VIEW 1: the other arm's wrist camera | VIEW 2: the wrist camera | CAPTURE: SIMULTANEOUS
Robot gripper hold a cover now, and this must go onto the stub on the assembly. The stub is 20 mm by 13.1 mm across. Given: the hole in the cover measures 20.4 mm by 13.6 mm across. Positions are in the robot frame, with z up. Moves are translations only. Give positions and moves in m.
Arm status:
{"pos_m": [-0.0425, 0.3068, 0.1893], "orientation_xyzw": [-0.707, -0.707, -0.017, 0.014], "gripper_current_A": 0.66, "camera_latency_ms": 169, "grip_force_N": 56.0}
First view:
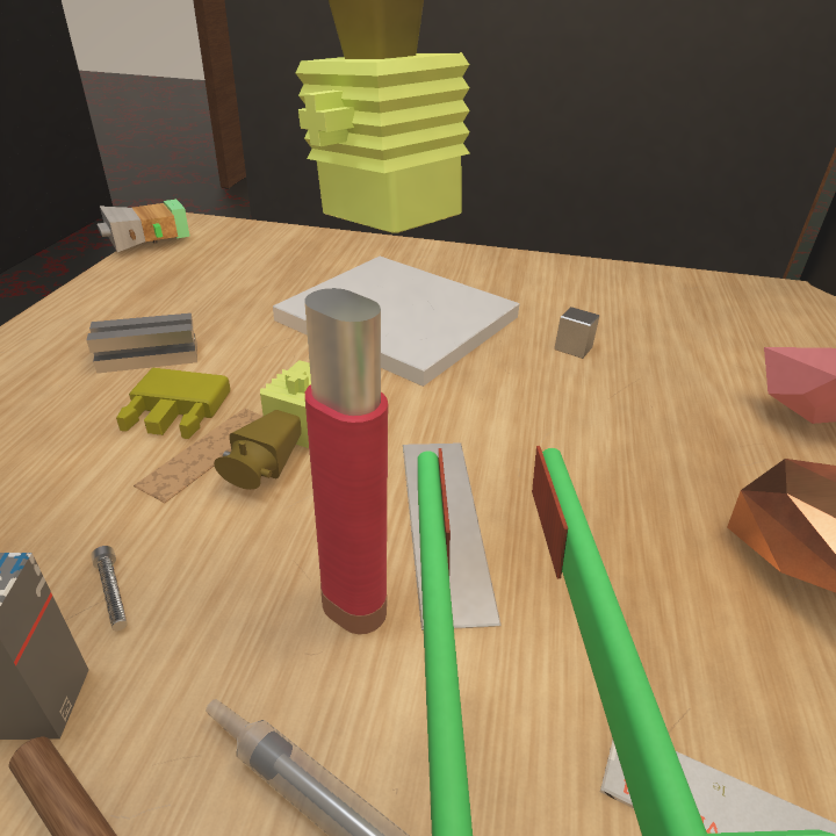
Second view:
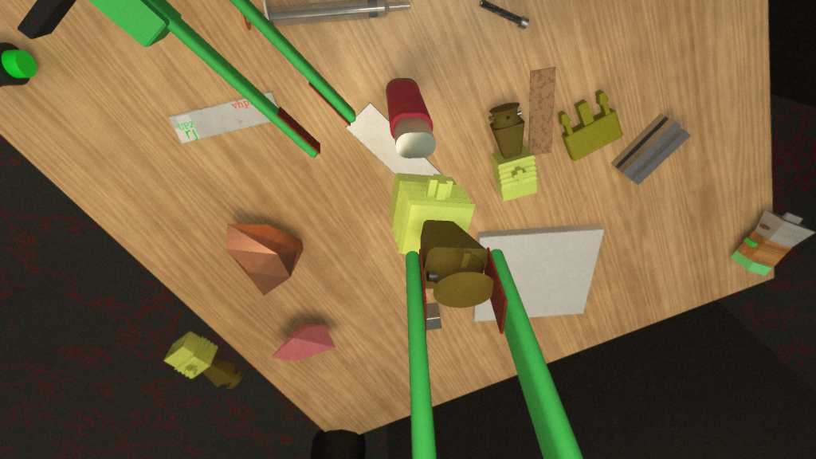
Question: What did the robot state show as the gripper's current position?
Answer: [-0.0425, 0.3068, 0.1893]
